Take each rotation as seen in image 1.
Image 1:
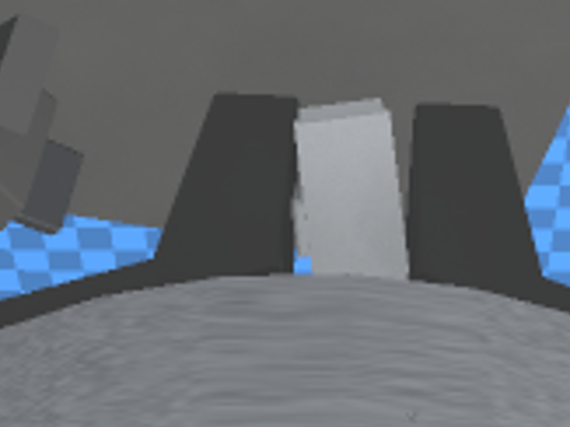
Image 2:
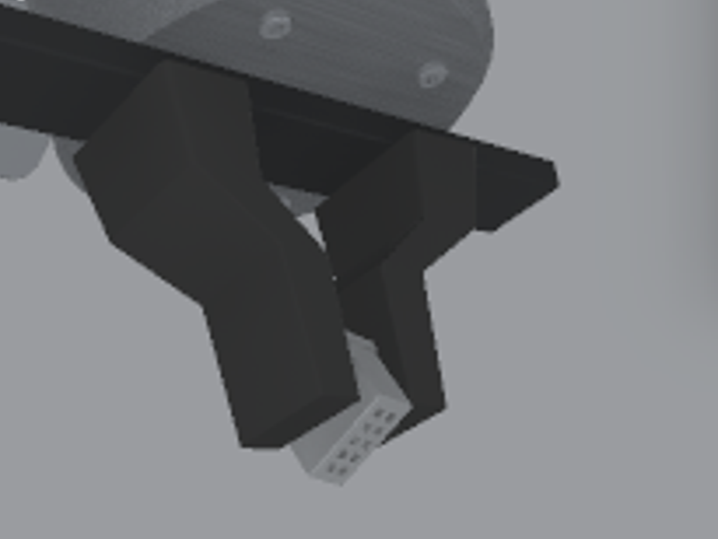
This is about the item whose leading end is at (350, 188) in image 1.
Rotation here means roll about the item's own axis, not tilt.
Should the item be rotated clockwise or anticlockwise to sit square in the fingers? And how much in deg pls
Clockwise, 10 degrees
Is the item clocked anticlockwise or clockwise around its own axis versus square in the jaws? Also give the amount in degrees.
Anticlockwise, 10 degrees
